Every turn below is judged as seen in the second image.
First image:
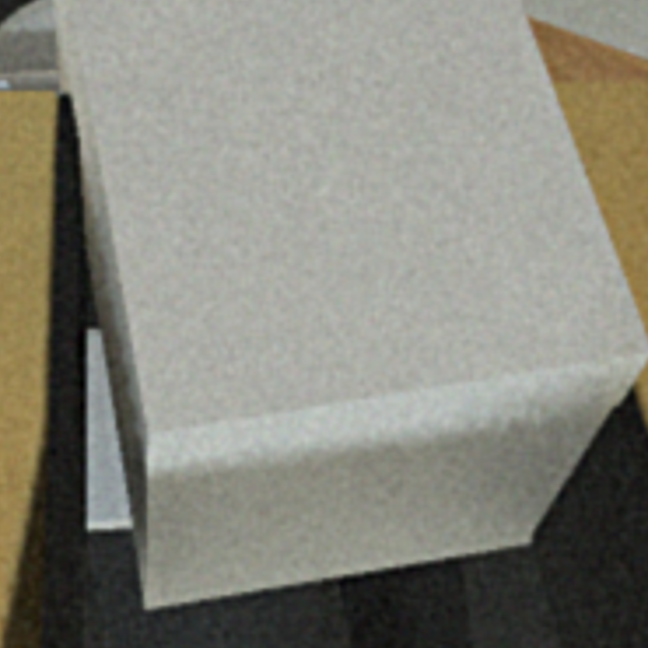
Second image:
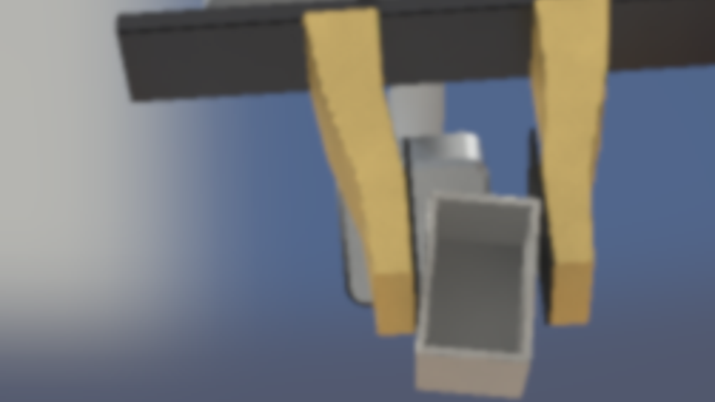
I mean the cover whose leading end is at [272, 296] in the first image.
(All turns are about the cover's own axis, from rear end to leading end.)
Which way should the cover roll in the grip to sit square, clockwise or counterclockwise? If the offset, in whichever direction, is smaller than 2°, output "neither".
Counterclockwise

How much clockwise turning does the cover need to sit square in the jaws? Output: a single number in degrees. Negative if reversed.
-8.5
